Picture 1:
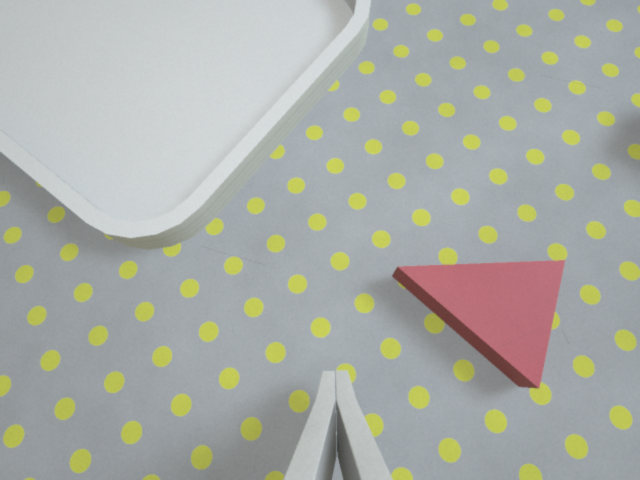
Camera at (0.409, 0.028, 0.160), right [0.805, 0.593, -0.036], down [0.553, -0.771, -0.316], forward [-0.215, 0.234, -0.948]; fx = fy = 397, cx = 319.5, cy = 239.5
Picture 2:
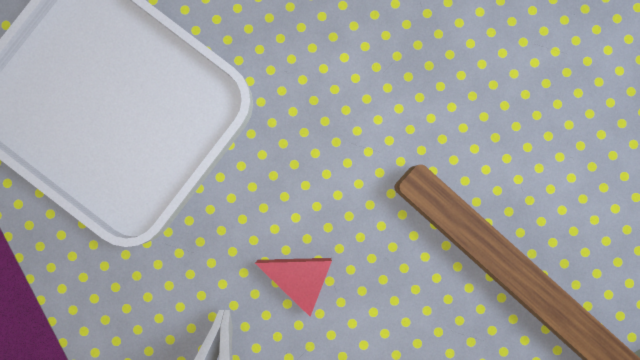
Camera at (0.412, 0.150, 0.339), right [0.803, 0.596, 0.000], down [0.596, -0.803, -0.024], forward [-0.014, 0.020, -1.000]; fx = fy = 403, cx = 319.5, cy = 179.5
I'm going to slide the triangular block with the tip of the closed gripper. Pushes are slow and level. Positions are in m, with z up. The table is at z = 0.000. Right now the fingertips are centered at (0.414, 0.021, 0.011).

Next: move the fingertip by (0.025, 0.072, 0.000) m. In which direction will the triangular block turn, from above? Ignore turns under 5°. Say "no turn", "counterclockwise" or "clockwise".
clockwise

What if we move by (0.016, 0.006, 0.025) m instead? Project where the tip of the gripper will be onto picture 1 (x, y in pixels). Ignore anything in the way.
(394, 421)

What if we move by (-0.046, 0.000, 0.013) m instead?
(228, 315)
